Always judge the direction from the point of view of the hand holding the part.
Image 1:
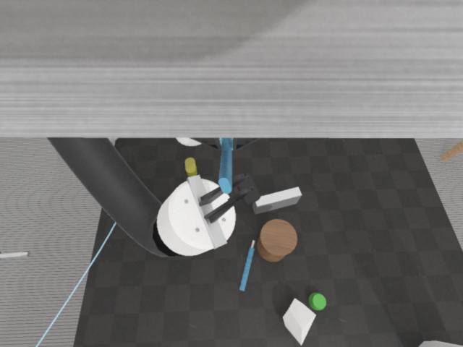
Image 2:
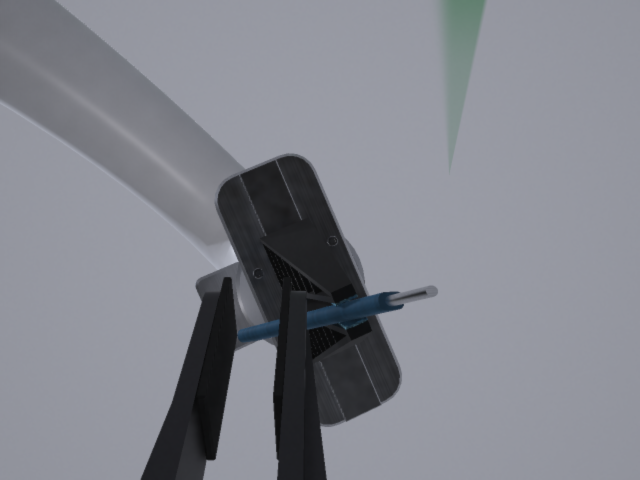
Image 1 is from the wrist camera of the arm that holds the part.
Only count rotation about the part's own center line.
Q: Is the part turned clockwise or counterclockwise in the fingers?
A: counterclockwise
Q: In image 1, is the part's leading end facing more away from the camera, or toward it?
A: away
